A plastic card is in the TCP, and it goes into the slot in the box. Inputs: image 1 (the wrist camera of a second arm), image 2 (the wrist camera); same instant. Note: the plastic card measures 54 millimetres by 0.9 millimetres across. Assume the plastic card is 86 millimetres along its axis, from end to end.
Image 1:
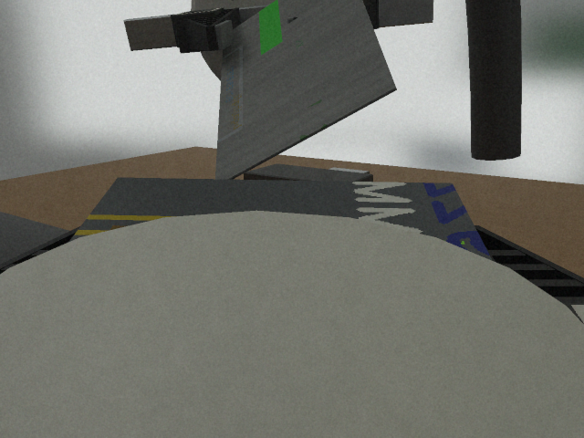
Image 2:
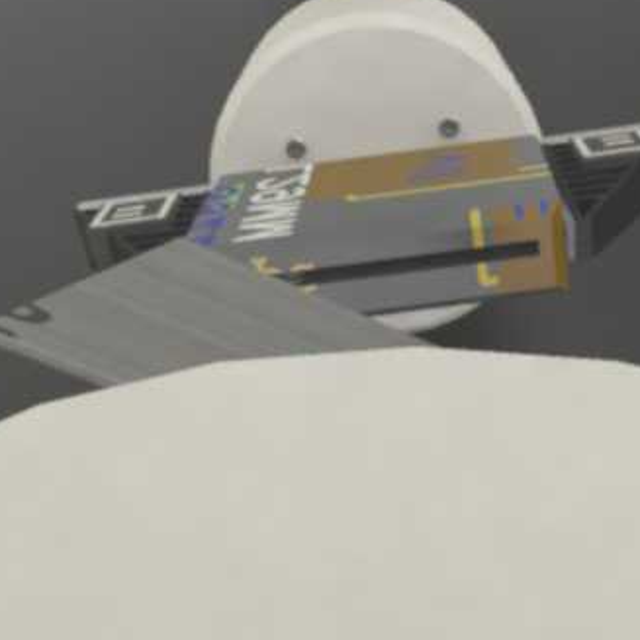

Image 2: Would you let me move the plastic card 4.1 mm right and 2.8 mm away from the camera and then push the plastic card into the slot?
Not yet. Tilt the plastic card's back end 17° away from the camera, pivoting on its tip. Twist it 33° counterclockwise, as seen from its back end. Then make that move, and guide it straight in.

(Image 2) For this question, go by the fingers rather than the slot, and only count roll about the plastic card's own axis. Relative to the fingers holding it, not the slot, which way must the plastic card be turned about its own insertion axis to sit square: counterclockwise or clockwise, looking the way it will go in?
Counterclockwise

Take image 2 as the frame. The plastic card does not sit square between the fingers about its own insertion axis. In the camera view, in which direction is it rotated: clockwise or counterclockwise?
Clockwise
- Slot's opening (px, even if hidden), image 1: (280, 207)
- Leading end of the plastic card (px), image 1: (299, 142)
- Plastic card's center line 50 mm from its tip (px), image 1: (287, 45)
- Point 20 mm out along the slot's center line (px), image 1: (285, 166)
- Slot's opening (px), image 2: (380, 268)
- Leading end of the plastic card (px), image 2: (350, 312)
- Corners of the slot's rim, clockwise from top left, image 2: (219, 280), (538, 239), (540, 255), (223, 296)
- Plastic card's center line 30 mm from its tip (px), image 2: (350, 345)
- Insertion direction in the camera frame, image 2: [-0.05, -0.44, 0.90]
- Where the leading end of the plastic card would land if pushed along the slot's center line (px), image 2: (358, 250)
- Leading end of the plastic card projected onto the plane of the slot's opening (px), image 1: (295, 191)
